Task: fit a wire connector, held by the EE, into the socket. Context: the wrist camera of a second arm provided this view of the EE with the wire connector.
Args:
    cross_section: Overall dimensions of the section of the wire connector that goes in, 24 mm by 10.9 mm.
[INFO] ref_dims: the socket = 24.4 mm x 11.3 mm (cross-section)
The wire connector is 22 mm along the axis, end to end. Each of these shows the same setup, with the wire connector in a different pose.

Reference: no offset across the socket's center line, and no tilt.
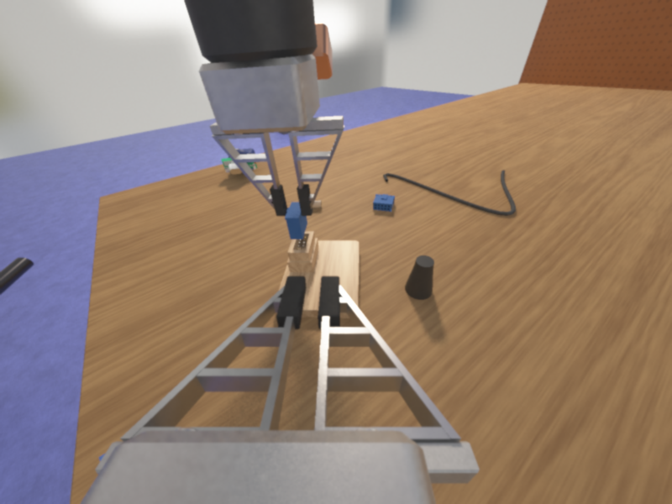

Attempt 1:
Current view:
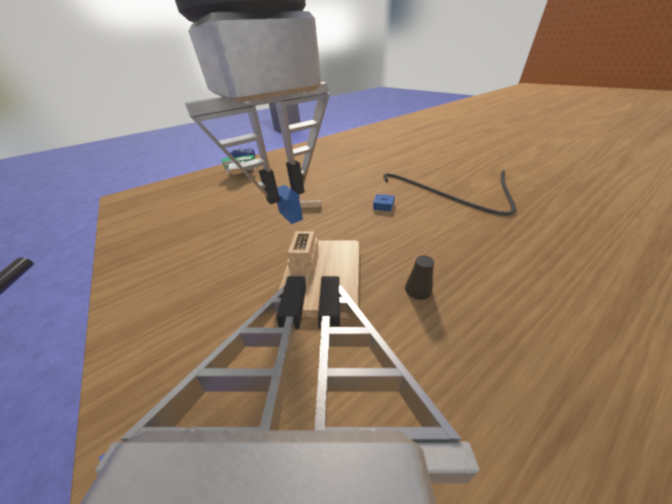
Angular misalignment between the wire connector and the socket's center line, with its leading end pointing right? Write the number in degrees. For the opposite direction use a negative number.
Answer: 0
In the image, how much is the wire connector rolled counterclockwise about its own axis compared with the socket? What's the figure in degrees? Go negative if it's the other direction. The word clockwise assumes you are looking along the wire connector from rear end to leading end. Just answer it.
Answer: 39
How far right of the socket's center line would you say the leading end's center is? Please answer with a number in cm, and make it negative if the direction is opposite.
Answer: -0.5
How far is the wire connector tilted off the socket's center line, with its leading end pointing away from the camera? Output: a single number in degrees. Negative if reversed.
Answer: 0
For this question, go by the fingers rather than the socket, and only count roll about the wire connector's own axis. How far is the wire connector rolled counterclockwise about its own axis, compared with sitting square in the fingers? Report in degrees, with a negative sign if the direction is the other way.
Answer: 1
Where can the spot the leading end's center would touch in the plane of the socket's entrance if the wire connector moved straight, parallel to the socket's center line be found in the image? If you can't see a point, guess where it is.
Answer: (296, 242)
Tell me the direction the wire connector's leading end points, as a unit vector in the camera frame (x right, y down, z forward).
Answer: [0.06, 0.76, 0.65]

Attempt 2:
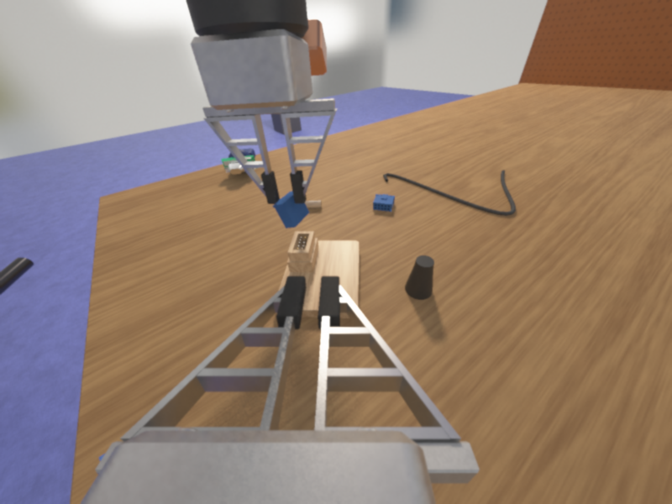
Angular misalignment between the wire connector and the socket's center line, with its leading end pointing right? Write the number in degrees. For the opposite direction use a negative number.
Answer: 15
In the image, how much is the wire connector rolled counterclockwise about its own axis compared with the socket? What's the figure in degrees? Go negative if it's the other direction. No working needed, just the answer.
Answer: -20
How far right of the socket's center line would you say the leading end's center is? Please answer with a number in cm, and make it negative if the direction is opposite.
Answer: 0.1
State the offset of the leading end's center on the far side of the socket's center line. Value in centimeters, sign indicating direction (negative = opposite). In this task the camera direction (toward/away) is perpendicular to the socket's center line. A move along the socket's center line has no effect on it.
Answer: 0.2
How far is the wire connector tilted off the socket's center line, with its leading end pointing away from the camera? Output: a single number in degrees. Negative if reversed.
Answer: -12
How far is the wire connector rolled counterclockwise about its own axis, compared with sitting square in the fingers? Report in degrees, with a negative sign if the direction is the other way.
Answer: -21
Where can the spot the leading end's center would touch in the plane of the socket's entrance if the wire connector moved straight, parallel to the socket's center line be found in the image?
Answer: (301, 239)
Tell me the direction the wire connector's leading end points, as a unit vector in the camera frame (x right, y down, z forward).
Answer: [0.35, 0.79, 0.50]

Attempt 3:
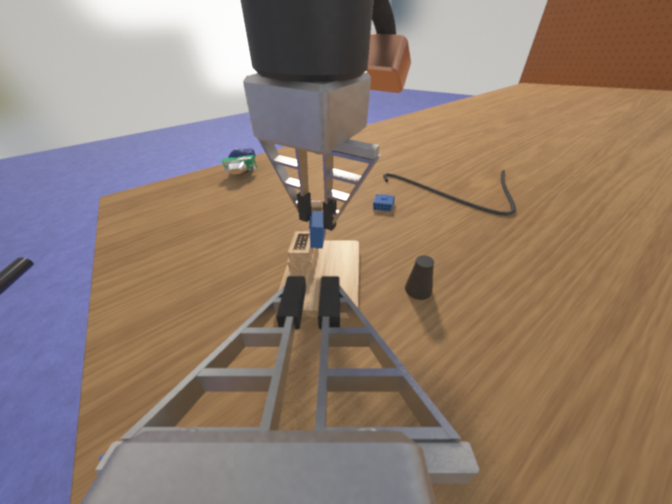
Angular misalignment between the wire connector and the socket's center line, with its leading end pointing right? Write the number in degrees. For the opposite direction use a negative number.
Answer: -6
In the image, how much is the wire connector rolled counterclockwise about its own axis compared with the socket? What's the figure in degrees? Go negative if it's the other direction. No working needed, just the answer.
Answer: 1
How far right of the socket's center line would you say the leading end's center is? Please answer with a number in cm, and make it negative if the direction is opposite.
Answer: 1.5
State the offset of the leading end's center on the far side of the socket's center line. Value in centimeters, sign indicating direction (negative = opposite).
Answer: -0.8
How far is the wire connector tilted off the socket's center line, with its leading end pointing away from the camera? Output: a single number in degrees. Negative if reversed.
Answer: -1
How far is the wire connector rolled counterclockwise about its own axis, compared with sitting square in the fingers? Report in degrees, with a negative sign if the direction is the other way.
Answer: 24
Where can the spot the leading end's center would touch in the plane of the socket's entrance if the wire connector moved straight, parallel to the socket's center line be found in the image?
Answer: (318, 243)
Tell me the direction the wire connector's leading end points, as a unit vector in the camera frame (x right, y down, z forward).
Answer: [-0.04, 0.78, 0.62]

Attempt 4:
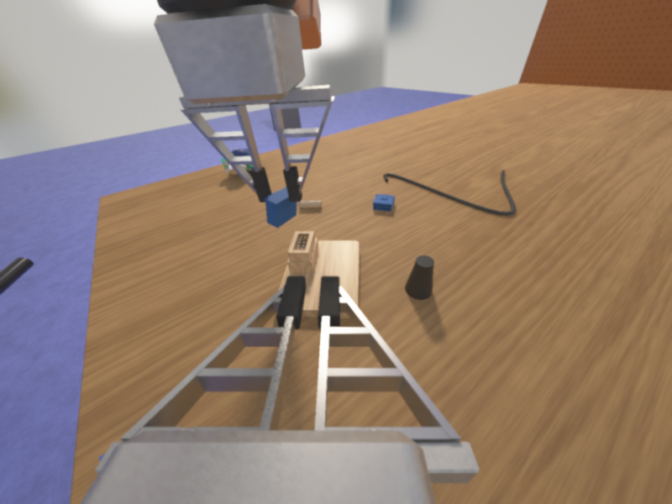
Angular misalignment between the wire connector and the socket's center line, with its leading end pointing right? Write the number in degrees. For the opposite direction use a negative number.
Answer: -10
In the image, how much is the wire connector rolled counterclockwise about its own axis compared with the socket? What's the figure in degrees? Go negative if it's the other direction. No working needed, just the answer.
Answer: -25
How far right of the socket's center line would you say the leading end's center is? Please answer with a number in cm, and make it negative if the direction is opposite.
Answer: -1.2
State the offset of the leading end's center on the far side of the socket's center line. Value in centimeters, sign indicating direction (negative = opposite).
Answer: -0.5
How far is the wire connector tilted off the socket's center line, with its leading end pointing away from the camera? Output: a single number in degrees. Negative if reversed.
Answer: 3
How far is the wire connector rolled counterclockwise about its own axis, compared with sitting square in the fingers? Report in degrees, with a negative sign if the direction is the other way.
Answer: -25
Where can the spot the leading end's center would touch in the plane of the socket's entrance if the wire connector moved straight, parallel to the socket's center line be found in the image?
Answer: (289, 247)
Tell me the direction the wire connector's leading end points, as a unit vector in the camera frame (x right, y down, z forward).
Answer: [-0.13, 0.75, 0.65]

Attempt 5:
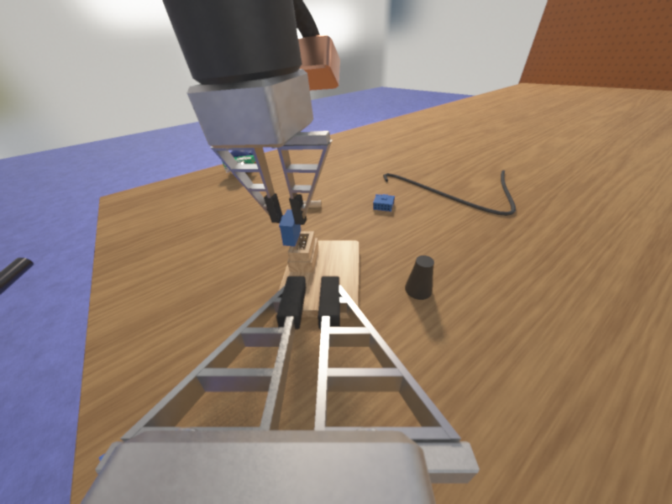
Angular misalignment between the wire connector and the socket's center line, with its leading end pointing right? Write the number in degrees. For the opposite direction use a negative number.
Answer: -4
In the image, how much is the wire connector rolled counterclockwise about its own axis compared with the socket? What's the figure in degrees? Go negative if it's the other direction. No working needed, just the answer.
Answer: -2
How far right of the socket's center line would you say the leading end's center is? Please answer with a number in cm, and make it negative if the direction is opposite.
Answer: -0.7
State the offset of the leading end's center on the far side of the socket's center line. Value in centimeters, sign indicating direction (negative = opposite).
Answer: 0.3
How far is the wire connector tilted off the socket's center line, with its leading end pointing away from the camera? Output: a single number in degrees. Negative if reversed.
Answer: 1
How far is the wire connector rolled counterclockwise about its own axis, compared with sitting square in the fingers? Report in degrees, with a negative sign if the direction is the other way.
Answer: 8
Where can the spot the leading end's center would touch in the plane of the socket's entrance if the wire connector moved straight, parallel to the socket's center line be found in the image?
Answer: (293, 241)
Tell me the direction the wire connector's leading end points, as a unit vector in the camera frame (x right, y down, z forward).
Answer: [-0.01, 0.76, 0.65]

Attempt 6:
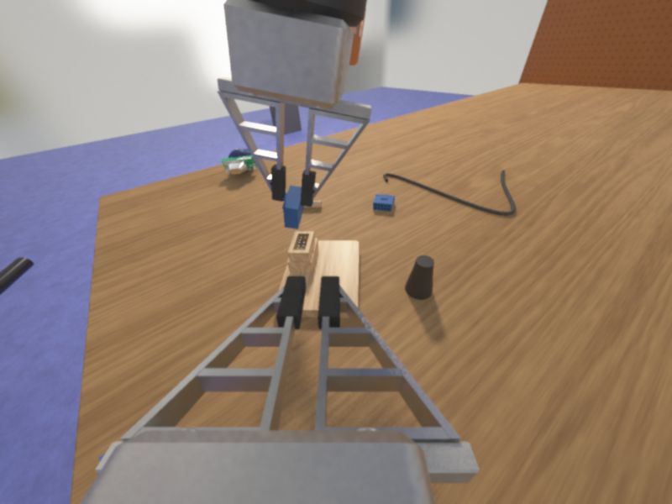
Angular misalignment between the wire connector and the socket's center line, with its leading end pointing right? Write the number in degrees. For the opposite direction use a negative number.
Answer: -7
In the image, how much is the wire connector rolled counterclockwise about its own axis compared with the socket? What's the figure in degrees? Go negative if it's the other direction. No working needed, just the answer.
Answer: -1
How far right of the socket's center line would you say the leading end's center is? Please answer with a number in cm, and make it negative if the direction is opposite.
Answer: -0.2
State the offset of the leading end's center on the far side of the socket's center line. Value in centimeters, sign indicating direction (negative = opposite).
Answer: -0.7
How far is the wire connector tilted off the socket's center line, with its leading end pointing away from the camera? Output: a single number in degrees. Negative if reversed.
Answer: 14
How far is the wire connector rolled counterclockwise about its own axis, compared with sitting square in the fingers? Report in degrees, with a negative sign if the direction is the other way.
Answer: 1
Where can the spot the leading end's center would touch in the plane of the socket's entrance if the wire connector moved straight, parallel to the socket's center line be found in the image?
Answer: (300, 246)
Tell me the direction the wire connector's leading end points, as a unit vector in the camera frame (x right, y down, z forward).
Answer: [-0.11, 0.60, 0.79]

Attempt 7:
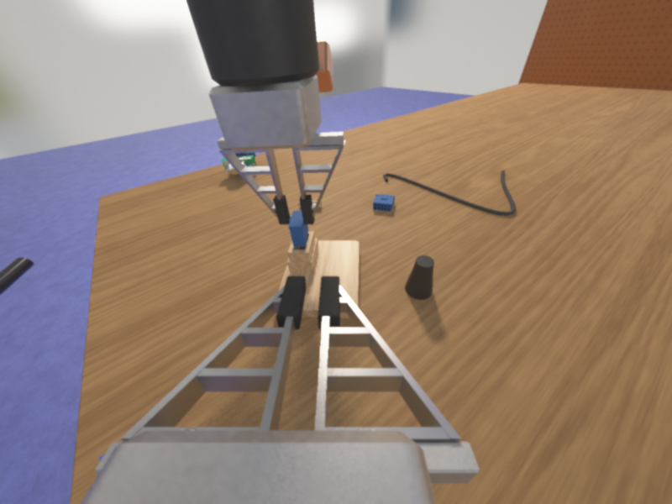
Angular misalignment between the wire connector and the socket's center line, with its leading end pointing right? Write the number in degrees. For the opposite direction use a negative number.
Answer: 0
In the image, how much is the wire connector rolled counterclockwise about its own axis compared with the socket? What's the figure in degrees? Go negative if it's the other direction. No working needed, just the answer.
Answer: 3
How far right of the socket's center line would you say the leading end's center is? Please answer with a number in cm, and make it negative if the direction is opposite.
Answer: 0.1
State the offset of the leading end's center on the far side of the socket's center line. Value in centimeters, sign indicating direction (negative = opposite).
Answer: 0.2
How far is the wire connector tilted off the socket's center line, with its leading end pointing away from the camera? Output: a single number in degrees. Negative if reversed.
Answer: 0
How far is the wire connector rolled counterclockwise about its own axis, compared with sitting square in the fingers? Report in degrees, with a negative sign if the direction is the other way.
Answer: 3
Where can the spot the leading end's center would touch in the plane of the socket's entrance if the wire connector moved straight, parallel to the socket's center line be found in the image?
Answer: (301, 239)
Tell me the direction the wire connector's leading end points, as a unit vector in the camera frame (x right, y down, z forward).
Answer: [0.06, 0.76, 0.65]
